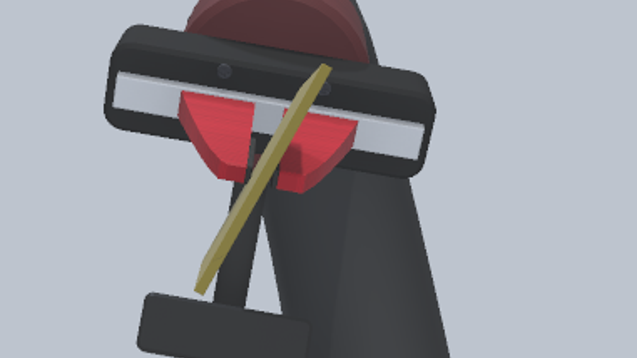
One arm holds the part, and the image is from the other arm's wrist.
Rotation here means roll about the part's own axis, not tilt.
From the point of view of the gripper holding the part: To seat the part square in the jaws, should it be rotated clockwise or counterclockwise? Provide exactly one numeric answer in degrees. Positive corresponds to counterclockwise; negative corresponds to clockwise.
-20
